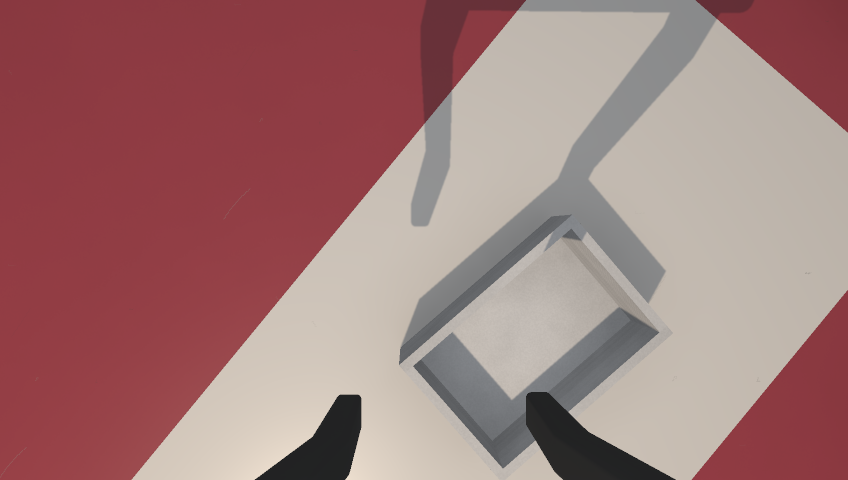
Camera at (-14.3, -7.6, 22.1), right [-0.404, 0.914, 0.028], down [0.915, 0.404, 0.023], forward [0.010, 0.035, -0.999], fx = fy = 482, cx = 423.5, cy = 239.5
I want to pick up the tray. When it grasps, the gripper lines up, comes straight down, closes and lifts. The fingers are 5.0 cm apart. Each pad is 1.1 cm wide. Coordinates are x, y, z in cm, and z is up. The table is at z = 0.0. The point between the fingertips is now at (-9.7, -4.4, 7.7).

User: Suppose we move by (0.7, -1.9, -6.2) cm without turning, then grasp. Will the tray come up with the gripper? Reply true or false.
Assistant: true

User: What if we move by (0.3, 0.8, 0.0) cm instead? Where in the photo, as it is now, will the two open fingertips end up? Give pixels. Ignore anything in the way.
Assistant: (381, 432) and (545, 429)

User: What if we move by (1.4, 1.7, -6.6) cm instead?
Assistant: (398, 399) and (511, 397)

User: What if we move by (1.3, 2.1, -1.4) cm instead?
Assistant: (406, 457) and (555, 454)

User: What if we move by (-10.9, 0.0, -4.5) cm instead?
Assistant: (485, 115) and (610, 116)
